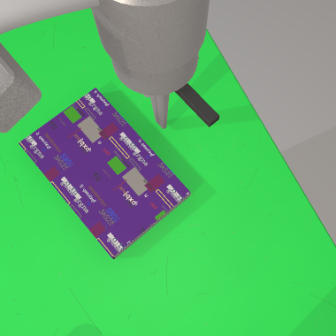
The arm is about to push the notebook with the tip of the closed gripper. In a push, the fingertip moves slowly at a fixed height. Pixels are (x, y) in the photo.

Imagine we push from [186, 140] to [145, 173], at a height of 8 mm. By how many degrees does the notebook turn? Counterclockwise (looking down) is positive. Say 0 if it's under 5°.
-9
